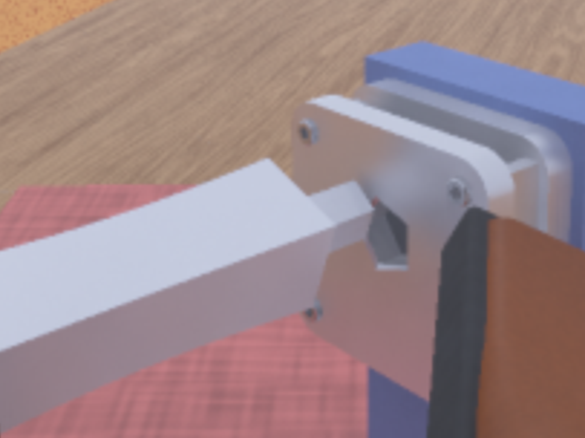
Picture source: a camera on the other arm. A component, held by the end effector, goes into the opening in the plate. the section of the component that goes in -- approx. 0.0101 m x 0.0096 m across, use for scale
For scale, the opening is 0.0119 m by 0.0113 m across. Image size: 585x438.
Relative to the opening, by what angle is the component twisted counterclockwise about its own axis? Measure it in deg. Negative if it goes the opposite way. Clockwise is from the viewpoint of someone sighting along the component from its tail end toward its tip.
-20
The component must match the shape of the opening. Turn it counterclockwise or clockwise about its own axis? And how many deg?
Counterclockwise, 20°
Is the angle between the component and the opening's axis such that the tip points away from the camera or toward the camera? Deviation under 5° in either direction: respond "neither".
neither
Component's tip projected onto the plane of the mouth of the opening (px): (359, 206)
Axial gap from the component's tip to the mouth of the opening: 1.1 mm
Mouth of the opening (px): (384, 236)
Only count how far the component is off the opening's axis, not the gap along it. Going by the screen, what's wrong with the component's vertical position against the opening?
It's high
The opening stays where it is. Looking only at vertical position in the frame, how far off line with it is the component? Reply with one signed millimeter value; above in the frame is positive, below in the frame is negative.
+6.2 mm
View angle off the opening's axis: 52°
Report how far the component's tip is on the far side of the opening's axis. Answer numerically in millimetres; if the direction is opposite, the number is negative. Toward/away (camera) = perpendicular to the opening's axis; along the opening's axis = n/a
+3.4
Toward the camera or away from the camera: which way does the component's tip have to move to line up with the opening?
Toward
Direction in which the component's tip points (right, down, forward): [0.75, -0.19, 0.64]
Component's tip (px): (355, 208)
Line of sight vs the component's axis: 53°
